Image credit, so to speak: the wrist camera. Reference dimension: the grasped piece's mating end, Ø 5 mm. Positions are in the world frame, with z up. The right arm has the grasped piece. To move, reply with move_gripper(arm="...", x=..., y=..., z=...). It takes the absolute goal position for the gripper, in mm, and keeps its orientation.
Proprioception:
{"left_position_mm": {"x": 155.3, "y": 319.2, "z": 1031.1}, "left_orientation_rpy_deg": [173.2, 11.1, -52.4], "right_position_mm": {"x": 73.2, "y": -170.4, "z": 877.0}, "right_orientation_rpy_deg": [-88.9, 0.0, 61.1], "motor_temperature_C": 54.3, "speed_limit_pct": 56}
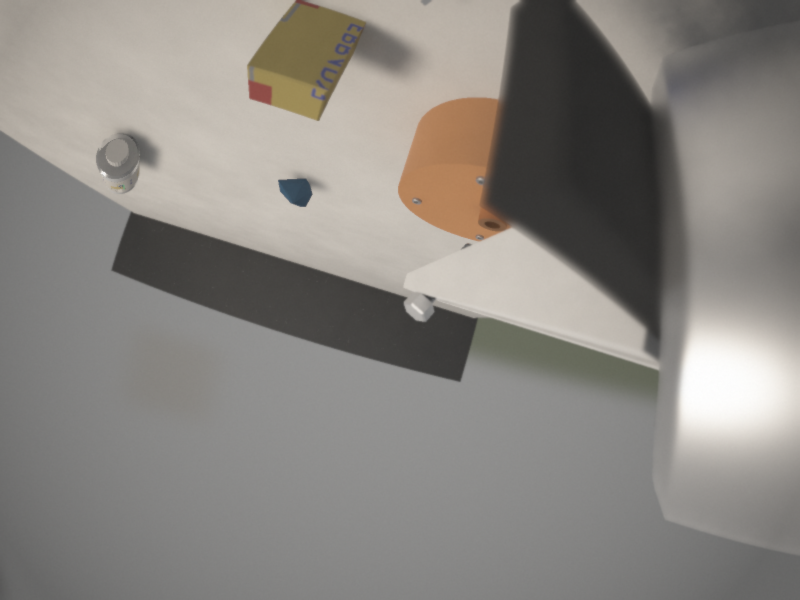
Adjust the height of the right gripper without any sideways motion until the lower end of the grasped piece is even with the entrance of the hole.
move_gripper(arm="right", x=73.2, y=-170.4, z=865.0)

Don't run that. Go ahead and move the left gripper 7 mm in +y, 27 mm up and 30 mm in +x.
move_gripper(arm="left", x=185.3, y=326.2, z=1058.1)
